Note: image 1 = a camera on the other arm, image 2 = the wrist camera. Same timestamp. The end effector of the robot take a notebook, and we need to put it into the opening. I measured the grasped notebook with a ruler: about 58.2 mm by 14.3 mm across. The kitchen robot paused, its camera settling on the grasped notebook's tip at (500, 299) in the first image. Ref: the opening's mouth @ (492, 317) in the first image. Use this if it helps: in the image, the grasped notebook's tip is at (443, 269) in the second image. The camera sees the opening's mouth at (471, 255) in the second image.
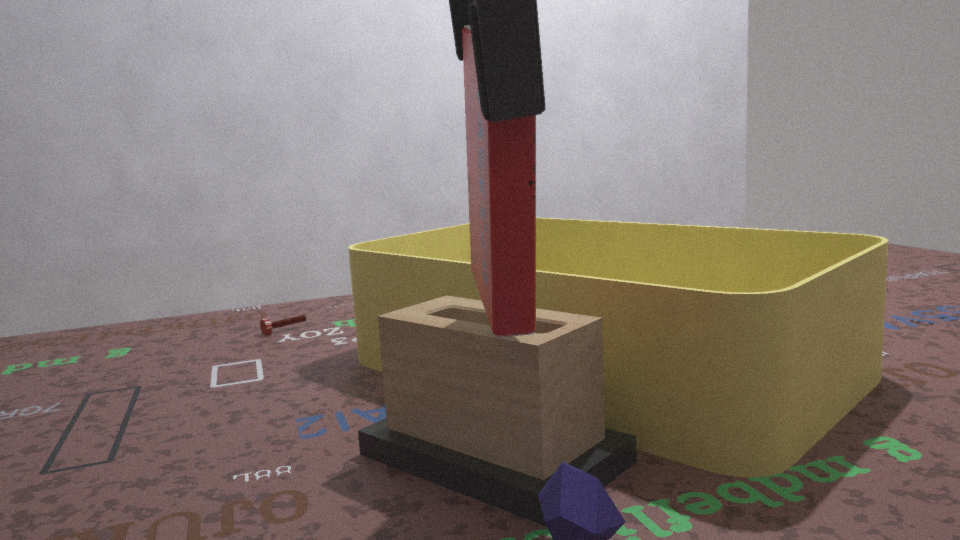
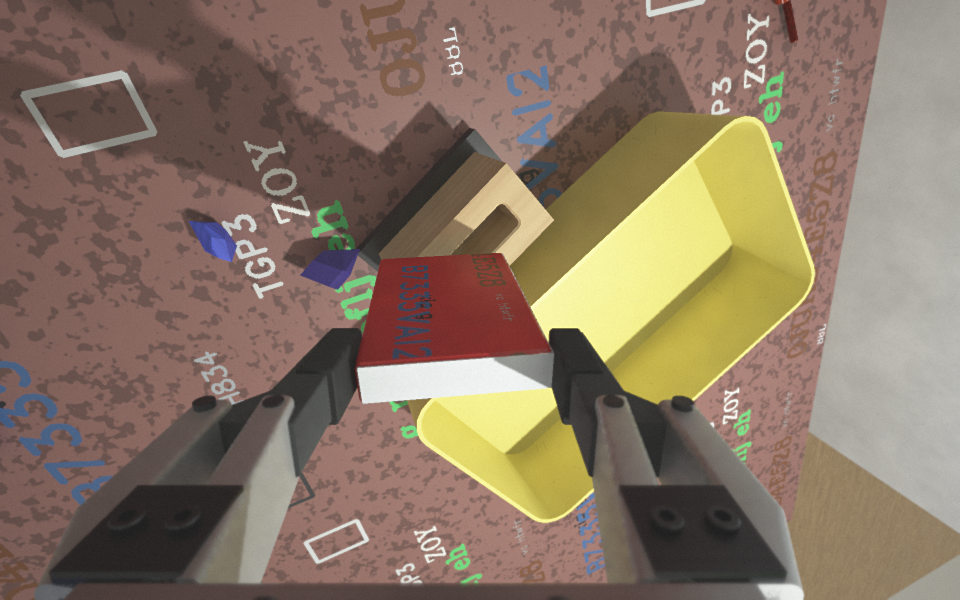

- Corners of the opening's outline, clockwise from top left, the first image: (423, 313), (449, 304), (567, 323), (542, 333)
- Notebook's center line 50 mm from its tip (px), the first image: (497, 164)
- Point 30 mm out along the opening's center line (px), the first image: (487, 241)
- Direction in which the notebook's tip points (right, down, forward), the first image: [0.03, 0.92, 0.39]
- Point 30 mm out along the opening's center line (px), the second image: (491, 275)
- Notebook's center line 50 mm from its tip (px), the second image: (448, 315)
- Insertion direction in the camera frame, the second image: [-0.33, -0.39, 0.86]
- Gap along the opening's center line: 11 mm
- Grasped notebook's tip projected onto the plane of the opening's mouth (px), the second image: (437, 261)
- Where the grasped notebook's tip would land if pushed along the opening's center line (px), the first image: (501, 329)
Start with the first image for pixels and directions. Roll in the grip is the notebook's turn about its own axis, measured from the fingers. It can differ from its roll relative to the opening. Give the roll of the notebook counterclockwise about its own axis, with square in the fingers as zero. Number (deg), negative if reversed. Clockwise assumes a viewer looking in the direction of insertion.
0.9
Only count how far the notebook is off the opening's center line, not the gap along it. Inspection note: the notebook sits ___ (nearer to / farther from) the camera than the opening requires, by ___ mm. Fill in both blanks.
Nearer to, 17 mm
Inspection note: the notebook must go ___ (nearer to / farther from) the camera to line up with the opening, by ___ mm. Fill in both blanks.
Farther from, 17 mm
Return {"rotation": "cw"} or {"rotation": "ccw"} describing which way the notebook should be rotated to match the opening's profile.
{"rotation": "ccw"}
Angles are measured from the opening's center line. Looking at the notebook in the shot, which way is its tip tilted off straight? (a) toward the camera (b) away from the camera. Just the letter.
b
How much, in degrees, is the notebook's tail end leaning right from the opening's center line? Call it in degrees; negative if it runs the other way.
1.5
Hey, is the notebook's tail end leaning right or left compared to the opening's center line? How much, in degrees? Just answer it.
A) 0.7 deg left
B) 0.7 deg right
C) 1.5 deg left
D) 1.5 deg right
D
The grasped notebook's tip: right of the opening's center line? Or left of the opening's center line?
Right
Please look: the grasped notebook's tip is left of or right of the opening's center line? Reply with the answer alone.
Right
